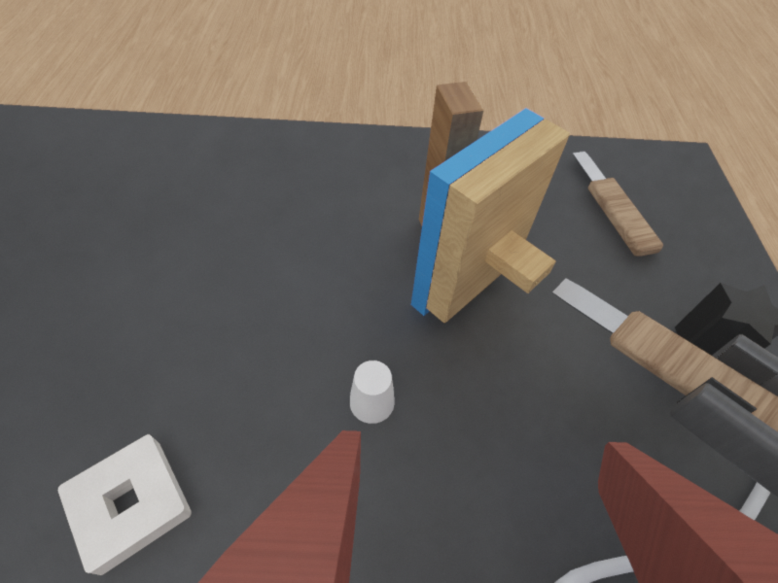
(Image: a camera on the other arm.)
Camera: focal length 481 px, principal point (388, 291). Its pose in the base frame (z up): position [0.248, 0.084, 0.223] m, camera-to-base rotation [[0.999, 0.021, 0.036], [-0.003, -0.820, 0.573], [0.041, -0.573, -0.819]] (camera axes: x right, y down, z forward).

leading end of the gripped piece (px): (559, 285)
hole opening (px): (541, 277)
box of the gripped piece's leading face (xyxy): [552, 278, 565, 292]
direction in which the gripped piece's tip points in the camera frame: [-0.67, -0.55, 0.50]
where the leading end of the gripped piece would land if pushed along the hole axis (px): (543, 274)
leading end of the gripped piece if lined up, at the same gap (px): (557, 288)
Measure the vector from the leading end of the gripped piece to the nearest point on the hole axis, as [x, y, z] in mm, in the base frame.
[0.0, 0.0, -2.3]
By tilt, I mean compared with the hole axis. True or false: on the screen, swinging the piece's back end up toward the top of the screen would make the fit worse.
True
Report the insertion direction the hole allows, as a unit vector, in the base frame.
[-0.70, 0.72, 0.00]
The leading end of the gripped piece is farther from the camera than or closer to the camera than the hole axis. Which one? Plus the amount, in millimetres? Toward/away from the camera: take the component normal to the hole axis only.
Unclear from this view: probably between 5.0 mm closer and 7.0 mm farther. A closer look or another angle would help.
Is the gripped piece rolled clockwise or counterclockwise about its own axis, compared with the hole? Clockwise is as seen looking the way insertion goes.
counterclockwise
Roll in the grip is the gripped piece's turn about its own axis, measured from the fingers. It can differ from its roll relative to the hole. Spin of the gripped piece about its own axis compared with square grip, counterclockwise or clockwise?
counterclockwise
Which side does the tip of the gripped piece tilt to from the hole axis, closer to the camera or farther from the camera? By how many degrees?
farther, 7 degrees
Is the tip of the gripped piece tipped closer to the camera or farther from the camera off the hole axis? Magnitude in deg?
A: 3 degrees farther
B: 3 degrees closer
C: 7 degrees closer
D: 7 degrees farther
D
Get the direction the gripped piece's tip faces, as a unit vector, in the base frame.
[-0.66, 0.74, -0.12]
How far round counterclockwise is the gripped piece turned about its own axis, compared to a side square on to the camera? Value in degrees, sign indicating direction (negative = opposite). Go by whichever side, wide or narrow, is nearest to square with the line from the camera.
-27
